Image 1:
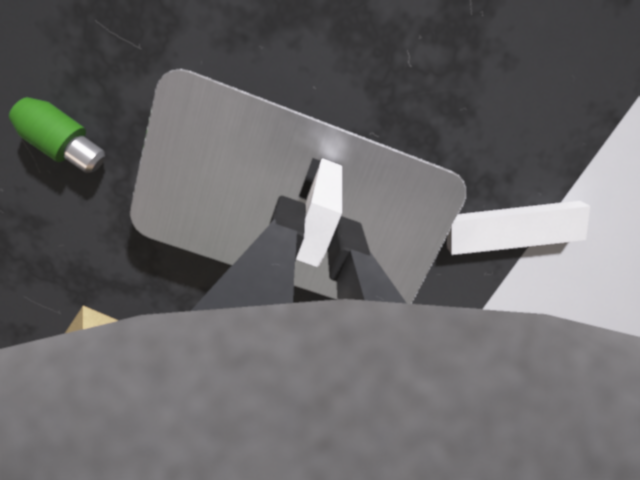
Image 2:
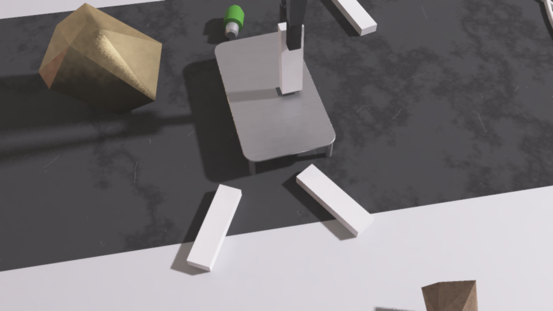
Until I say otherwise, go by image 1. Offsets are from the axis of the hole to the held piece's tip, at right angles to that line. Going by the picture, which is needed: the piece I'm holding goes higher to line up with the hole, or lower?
lower
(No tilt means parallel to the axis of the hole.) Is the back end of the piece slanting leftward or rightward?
It slants leftward.
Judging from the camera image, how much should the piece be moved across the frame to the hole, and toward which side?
3.8 mm toward the left
